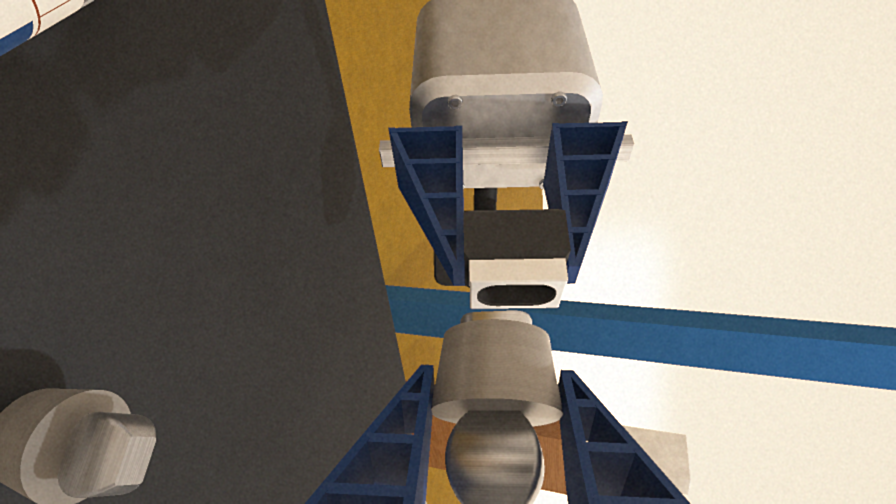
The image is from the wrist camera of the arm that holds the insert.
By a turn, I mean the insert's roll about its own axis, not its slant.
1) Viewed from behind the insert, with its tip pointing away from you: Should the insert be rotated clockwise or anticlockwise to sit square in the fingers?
Clockwise
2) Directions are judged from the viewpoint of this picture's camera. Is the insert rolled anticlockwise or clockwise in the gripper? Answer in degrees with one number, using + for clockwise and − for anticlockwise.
-9.6
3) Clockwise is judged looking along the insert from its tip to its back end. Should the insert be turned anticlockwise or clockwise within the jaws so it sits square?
Anticlockwise
